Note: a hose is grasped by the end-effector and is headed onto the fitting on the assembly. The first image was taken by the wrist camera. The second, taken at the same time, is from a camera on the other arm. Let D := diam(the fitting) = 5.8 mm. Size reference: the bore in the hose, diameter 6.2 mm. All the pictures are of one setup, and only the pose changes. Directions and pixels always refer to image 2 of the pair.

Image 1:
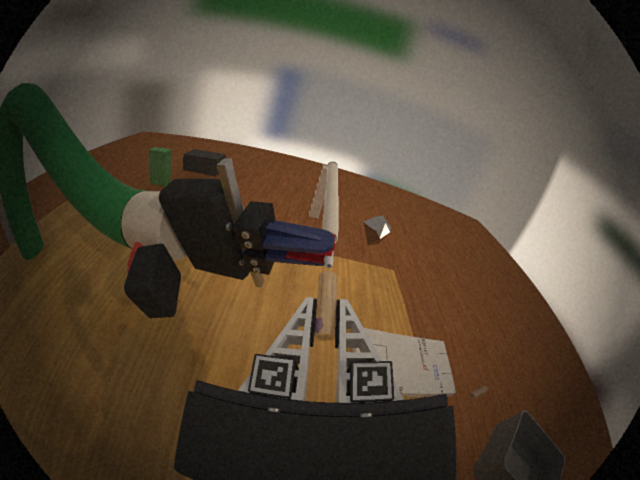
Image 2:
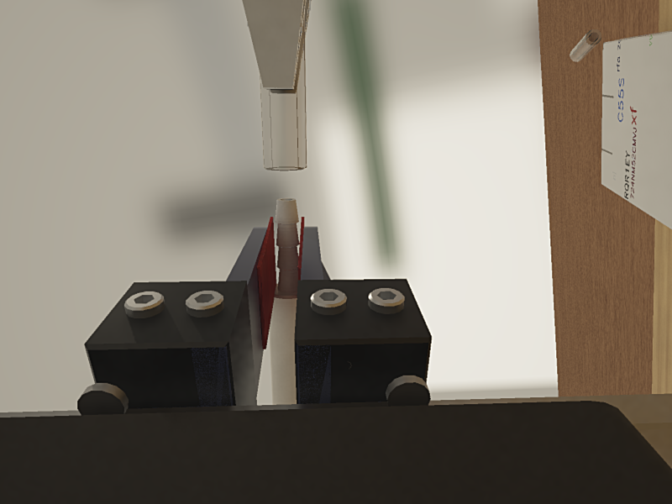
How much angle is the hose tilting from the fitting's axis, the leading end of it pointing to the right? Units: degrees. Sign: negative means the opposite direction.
0
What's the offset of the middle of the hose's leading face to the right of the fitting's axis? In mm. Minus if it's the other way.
0.0
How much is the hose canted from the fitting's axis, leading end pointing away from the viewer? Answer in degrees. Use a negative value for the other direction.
0
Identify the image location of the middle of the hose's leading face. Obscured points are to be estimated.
[285, 168]

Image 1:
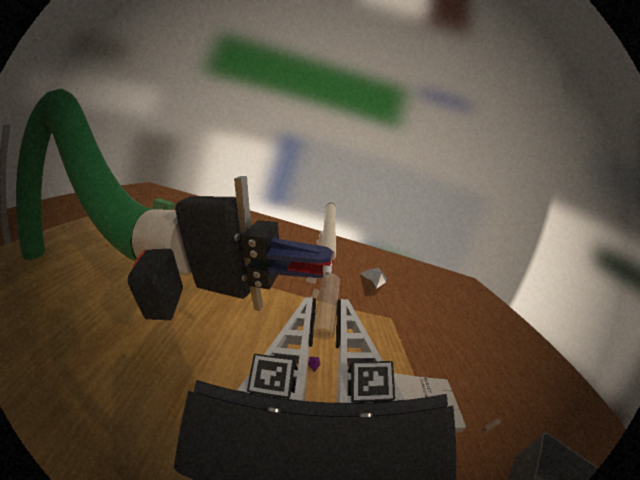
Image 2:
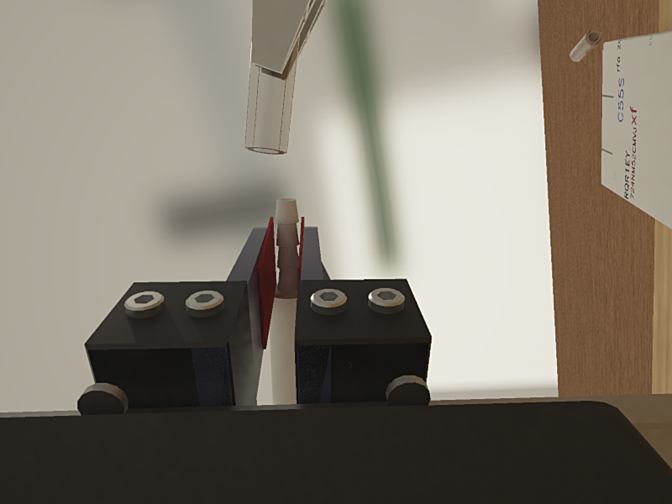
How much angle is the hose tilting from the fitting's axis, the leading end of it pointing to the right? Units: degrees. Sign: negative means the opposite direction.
-7
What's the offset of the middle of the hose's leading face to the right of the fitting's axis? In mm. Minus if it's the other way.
-4.4
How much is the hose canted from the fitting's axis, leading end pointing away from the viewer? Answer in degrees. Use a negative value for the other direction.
5
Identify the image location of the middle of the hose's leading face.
[266, 150]
